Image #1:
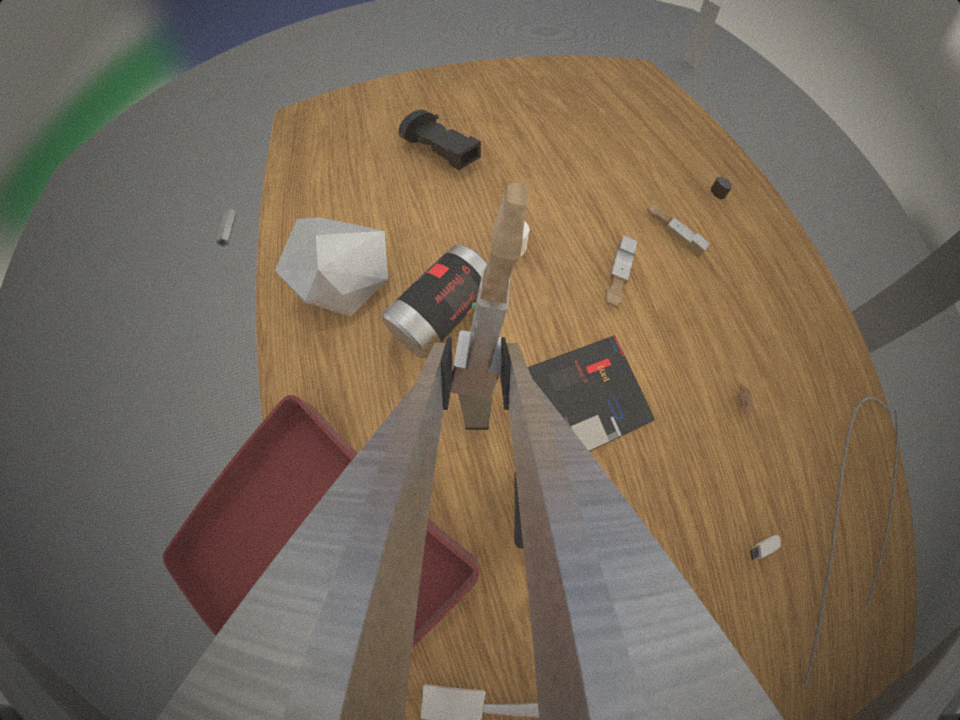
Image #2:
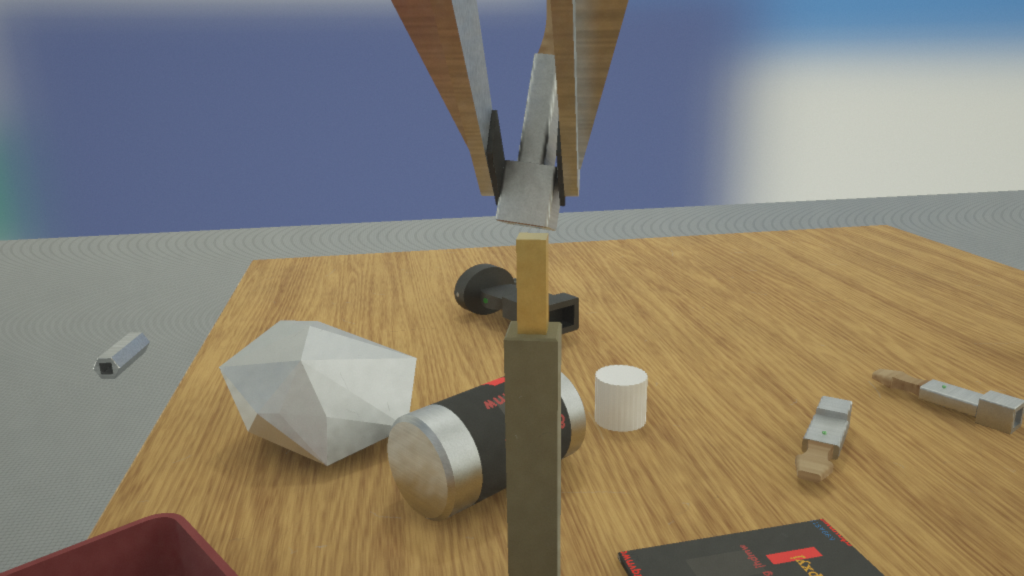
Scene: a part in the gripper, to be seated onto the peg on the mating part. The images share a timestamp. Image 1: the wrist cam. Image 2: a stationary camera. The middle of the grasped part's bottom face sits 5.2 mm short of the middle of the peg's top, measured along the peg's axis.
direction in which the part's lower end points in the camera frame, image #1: [-0.14, 0.57, 0.81]
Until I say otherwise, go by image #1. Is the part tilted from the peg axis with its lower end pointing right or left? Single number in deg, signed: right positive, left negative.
-9
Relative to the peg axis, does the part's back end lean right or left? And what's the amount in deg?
right, 9 degrees
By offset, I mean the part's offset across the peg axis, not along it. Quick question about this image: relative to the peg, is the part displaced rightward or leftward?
It's displaced leftward.
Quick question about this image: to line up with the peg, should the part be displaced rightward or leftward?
It should be displaced rightward.
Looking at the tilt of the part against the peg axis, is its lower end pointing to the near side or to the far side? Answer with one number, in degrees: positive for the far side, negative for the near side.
-15
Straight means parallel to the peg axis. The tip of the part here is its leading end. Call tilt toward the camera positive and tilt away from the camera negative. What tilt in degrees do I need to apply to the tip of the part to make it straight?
-15°
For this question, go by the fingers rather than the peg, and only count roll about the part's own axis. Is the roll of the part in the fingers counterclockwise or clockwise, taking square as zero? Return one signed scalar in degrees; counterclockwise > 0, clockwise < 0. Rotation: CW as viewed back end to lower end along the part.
-6
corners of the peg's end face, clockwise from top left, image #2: (519, 232), (548, 233), (546, 239), (516, 239)
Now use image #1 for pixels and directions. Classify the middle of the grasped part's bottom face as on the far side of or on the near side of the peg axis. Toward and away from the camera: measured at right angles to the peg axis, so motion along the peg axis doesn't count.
near side
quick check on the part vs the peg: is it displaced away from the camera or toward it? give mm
toward the camera, 11 mm
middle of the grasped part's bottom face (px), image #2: (526, 225)
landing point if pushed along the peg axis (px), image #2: (526, 246)
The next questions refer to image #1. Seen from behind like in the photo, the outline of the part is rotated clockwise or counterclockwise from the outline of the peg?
clockwise
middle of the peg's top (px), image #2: (532, 236)
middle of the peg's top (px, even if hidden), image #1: (474, 351)
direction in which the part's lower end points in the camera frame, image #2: [-0.16, 0.99, 0.05]
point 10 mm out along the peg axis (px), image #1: (474, 340)
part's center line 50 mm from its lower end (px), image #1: (503, 253)
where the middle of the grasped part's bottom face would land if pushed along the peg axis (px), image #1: (473, 383)
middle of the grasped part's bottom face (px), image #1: (472, 378)
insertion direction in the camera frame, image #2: [0.02, 0.96, 0.29]
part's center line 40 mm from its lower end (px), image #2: (552, 63)
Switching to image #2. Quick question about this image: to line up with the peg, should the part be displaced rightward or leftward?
It should be displaced rightward.
